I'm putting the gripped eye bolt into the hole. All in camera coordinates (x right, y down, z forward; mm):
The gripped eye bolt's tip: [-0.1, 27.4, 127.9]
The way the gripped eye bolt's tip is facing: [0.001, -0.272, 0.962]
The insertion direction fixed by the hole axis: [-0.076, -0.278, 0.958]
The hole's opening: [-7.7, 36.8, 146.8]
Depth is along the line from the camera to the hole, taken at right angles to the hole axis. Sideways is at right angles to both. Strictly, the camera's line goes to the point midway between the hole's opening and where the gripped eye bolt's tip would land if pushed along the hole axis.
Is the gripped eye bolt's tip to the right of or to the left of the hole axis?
right
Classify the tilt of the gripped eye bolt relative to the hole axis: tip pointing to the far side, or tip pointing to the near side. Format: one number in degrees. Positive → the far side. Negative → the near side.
1
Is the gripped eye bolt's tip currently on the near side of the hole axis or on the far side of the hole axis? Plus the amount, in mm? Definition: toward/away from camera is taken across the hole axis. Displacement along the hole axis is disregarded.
13.7 mm to the near side
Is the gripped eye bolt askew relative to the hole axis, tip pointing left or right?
right
